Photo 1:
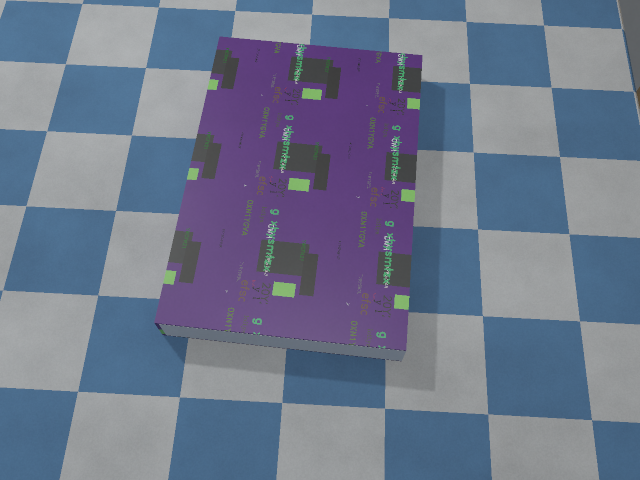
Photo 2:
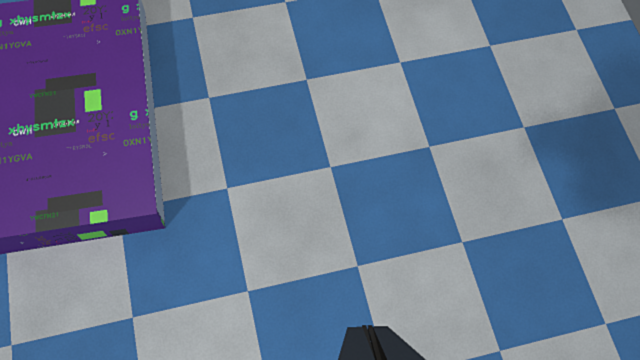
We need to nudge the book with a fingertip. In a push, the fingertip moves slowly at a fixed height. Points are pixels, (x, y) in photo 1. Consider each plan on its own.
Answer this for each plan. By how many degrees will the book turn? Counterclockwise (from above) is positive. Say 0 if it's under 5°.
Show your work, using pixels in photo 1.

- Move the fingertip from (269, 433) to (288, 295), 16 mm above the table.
Center of mass: (302, 184)
Looking along the push, its line passes 1 mm right of the center of mass.
That leaves almost no lever to turn it.
Answer: 0

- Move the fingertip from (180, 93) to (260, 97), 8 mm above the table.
Center of mass: (302, 184)
Looking along the push, its line passes 60 mm left of the center of mass.
Pushing on the left turns it clockwise.
Answer: -14

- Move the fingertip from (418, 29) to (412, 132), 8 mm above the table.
Center of mass: (302, 184)
Looking along the push, its line passes 60 mm left of the center of mass.
Pushing on the left turns it clockwise.
Answer: -11
